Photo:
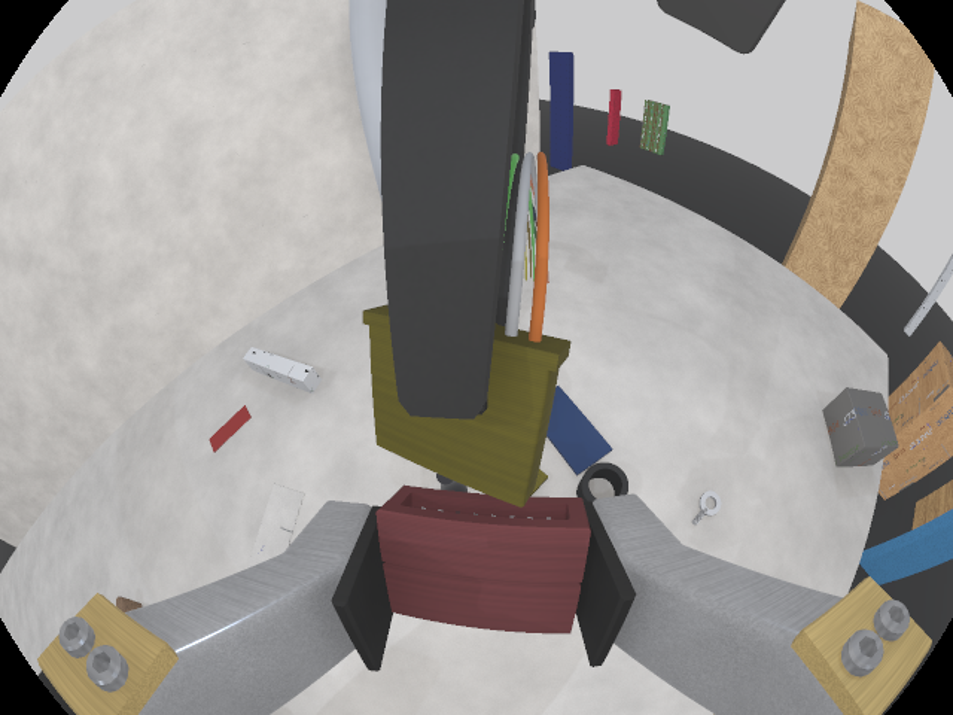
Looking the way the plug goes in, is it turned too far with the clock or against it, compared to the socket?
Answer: With it
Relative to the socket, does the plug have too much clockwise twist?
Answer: Yes.
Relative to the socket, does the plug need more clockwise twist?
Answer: No.
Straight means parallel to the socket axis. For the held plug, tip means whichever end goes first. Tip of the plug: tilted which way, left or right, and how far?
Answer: 3.2° to the left
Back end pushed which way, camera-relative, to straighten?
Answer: Away from the camera.
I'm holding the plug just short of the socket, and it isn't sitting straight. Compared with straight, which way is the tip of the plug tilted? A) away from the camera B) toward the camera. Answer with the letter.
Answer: A
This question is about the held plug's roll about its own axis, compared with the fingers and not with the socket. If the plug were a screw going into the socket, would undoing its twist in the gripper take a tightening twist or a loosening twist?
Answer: It would take a loosening twist of 16.8 degrees.
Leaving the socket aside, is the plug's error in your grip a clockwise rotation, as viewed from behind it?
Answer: Yes
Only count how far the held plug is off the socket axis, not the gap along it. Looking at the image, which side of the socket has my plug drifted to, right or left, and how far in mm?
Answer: Left, 5.5 mm
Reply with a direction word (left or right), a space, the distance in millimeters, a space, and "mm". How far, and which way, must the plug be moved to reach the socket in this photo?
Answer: right 5.5 mm
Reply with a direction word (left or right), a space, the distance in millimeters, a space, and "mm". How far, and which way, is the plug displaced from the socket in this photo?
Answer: left 5.5 mm
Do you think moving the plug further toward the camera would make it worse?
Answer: No
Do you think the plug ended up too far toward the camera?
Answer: No
